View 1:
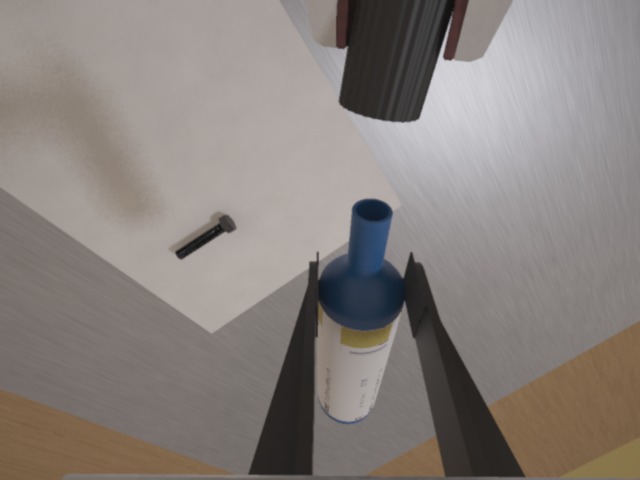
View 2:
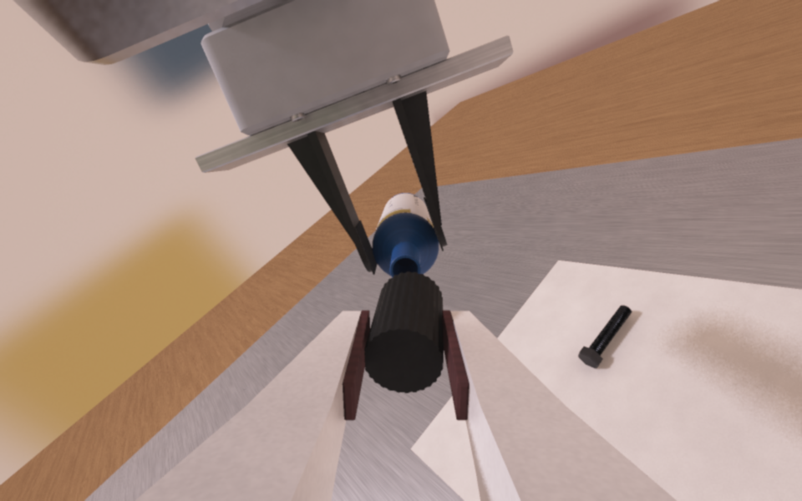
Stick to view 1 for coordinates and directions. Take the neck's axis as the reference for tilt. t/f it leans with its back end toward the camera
false

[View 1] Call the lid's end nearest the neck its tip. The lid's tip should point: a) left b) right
b

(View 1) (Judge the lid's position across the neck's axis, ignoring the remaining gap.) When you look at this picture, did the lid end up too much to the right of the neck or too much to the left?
left
